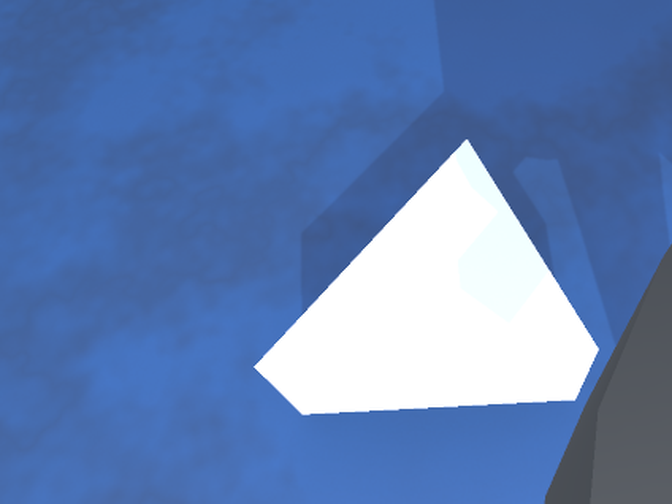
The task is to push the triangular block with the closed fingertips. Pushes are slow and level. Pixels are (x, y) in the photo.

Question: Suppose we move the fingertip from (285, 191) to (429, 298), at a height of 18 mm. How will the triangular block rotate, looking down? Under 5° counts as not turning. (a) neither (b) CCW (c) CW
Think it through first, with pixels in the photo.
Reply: In the photo, it goes mostly right.
The center of mass is at (447, 310).
The push's line passes through the center of mass.
Pushing right, through the center of mass, slides it with almost no turn.
Answer: a
